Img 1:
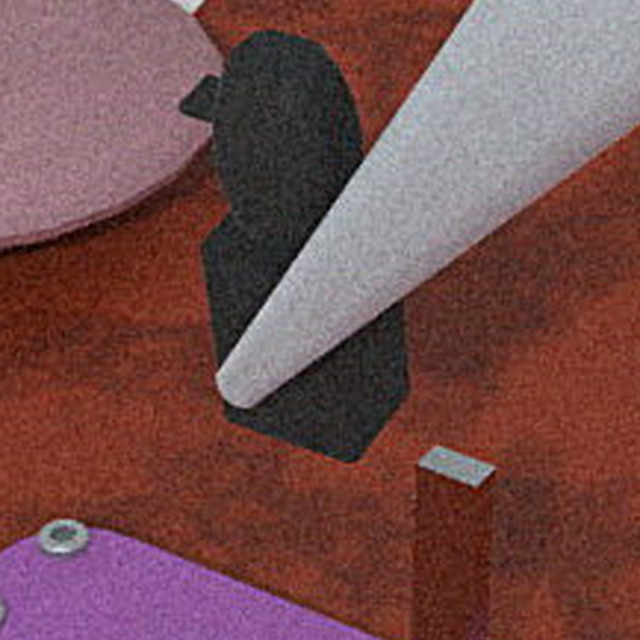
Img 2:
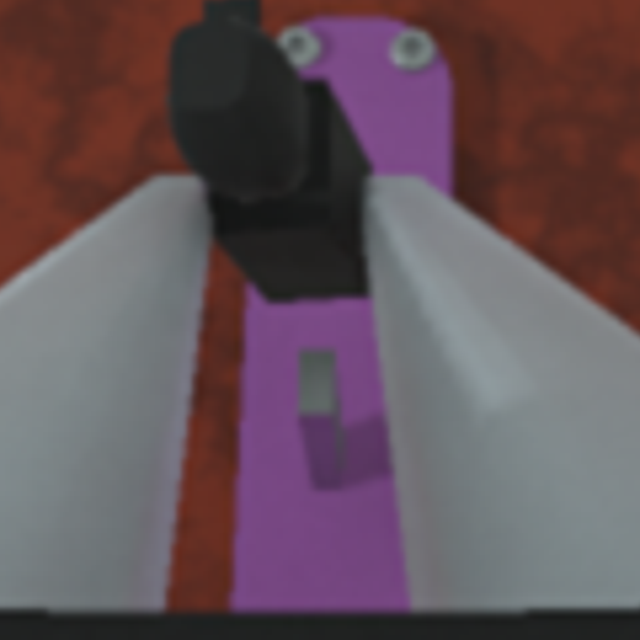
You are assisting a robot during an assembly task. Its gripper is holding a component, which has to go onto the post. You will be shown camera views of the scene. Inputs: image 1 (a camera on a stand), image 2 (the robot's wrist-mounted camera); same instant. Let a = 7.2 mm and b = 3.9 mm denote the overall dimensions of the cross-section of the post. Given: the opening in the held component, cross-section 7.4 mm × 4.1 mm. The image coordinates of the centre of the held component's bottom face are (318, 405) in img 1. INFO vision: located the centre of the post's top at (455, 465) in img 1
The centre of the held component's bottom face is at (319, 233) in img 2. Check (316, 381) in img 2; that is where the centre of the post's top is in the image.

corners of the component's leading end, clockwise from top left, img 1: (283, 345), (414, 390), (354, 468), (221, 421)
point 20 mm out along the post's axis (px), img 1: (462, 306)
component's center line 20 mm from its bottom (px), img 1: (302, 265)
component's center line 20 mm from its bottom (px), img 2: (278, 170)
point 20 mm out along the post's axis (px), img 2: (309, 330)
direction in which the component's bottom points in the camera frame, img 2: [0.22, 0.33, 0.92]
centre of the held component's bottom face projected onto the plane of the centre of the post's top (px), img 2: (319, 236)
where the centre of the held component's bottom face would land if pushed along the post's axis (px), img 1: (318, 414)
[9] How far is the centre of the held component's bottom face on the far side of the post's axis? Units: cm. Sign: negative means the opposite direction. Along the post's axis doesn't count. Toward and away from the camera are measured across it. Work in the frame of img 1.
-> 0.84
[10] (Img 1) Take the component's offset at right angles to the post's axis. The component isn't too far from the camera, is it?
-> Yes, it is.
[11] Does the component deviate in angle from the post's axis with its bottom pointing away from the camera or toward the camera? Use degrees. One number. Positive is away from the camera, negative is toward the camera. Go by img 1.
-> 9
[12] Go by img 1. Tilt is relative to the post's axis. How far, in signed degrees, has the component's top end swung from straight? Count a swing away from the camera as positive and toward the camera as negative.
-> -9°
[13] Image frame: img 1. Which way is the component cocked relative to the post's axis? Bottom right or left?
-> right
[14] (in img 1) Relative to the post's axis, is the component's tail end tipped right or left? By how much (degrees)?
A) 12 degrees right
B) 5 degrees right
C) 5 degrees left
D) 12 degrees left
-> C
